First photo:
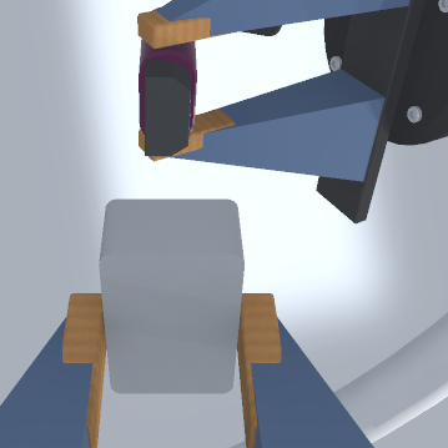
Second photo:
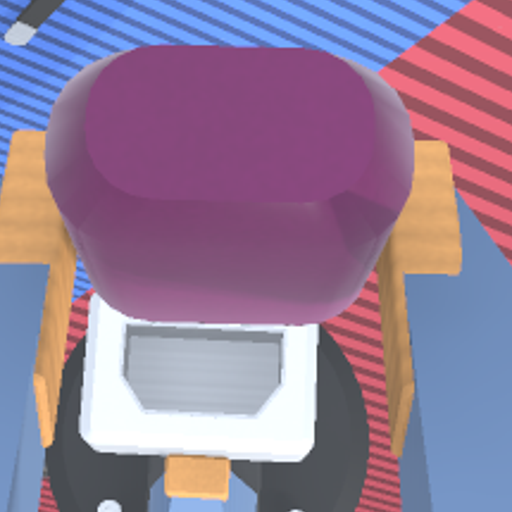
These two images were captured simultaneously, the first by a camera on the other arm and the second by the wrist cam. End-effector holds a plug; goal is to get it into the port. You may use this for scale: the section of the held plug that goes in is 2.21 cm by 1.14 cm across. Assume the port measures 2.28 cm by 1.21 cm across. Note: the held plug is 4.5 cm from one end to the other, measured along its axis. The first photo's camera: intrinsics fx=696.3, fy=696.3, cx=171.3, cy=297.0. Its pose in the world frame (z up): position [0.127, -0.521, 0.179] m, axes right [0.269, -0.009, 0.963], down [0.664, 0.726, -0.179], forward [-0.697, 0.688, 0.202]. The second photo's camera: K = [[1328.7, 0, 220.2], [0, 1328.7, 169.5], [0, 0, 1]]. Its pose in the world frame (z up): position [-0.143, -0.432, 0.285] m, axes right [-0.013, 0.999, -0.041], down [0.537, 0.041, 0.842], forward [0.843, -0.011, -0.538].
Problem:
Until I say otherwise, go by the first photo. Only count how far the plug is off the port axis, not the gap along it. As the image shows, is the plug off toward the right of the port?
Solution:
No
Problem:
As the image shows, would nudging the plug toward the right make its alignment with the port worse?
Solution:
No
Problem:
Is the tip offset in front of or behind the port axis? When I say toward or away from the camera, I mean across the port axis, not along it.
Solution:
Behind
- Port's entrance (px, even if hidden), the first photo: [172, 269]
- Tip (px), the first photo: [167, 119]
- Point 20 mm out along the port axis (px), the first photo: [172, 205]
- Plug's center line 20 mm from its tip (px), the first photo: [167, 82]
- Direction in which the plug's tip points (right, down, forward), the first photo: [0.00, 0.69, -0.73]
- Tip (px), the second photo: [226, 268]
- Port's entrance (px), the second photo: [202, 370]
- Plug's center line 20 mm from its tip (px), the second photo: [227, 217]
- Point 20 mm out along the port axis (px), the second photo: [200, 347]
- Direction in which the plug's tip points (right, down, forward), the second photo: [0.00, 0.29, 0.96]
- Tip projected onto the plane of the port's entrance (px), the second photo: [224, 361]
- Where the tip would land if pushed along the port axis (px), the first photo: [165, 282]
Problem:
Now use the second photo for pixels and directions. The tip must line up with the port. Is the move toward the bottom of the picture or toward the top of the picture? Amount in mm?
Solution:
1.2 mm down
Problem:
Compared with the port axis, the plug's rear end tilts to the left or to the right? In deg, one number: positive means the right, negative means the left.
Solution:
0
